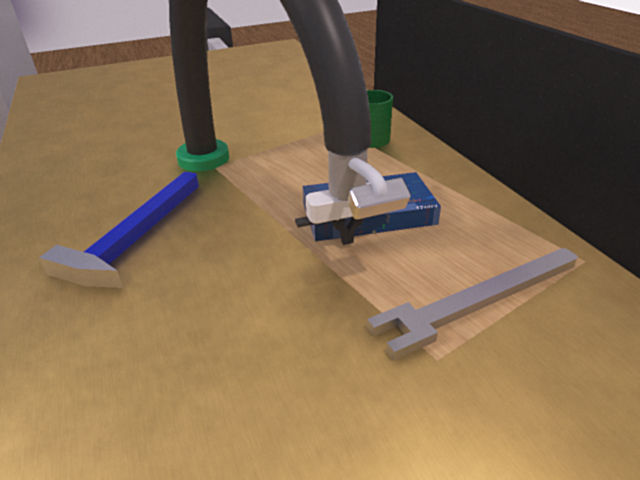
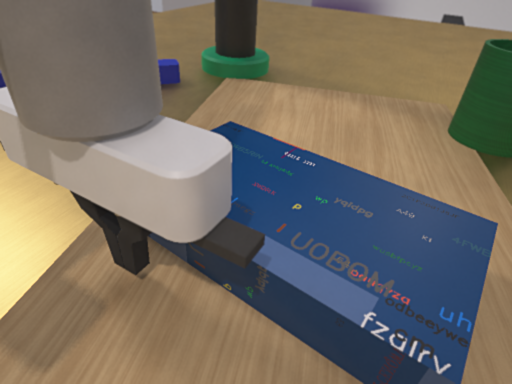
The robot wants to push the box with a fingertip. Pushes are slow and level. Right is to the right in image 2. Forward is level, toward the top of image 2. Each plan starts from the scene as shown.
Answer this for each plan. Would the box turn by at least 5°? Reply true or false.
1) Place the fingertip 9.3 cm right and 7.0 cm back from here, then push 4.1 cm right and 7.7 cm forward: true
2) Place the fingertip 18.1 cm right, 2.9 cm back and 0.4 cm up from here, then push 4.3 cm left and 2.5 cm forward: false
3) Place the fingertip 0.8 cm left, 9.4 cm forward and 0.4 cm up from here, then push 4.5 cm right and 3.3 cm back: false
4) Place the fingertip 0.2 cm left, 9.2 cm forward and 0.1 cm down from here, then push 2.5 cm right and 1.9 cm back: false
